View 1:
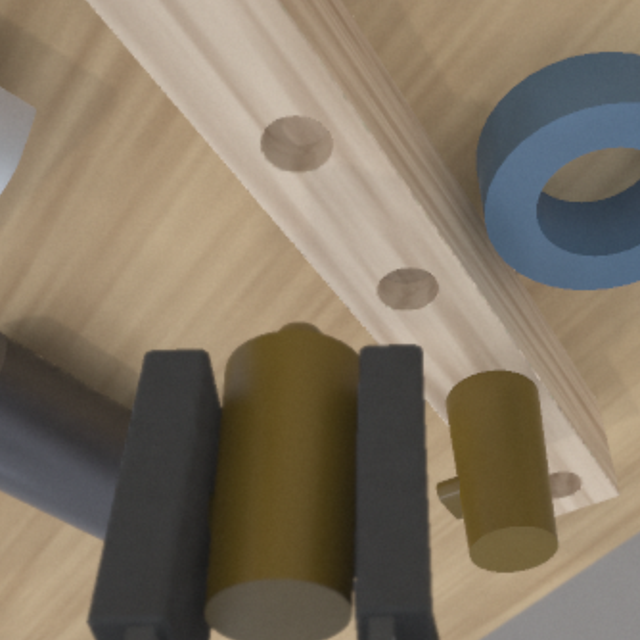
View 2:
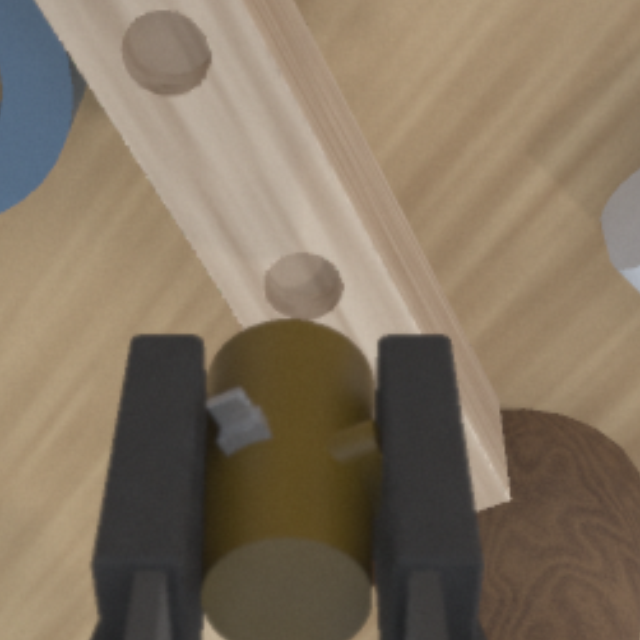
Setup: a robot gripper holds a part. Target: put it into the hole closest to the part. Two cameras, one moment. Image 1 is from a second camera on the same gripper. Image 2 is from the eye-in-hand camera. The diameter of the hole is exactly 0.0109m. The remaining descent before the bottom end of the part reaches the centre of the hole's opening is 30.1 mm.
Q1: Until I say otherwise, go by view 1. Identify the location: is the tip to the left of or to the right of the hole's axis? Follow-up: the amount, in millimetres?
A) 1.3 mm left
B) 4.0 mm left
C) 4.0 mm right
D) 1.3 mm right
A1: D

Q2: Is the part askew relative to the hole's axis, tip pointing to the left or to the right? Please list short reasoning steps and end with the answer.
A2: Tip at (300, 337)
30 mm back along its center line: (285, 531)
If it were straight, that would be at (294, 531)
The difference has a component of 9.4 px to the left
At about 8.67 px/mm, that's 9.4 / 8.67 = 1.1 mm
Its rear end leans asin(1.1 / 30) = 2° that way, so its tip points to the right
Final answer: Right

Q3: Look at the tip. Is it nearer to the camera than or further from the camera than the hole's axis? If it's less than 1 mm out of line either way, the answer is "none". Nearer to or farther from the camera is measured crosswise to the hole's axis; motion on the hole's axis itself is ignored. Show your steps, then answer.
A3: View 1: tip at (300, 337), hole at (297, 145)
View 2: tip at (290, 353), hole at (303, 287)
Let g be the gap along the axis, d the offset away from view 1's camera, and s the offset to the right in view 1
s ≈ 1.3 mm
In view 1 it looks 26.2 mm out along the axis: 0.62 g + 0.79 d - 0.01 s = 26.2
In view 2 it looks 7.7 mm out along the axis: 0.53 g - 0.85 d - 0.03 s = 7.7
Solving: g = 30.0 mm, d = 9.6 mm
Final answer: Further
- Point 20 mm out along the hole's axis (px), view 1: (294, 235)
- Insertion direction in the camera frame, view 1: [-0.09, -0.70, 0.71]
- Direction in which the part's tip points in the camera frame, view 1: [-0.06, -0.70, 0.71]
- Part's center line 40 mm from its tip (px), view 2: (287, 599)
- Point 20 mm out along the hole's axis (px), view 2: (297, 372)
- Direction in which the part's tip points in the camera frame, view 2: [0.00, -0.64, 0.77]
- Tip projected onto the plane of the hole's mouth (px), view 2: (300, 224)
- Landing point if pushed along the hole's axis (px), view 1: (303, 194)

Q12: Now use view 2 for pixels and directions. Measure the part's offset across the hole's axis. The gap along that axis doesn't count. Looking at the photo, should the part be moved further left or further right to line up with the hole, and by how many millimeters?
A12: Further right, 0.9 mm
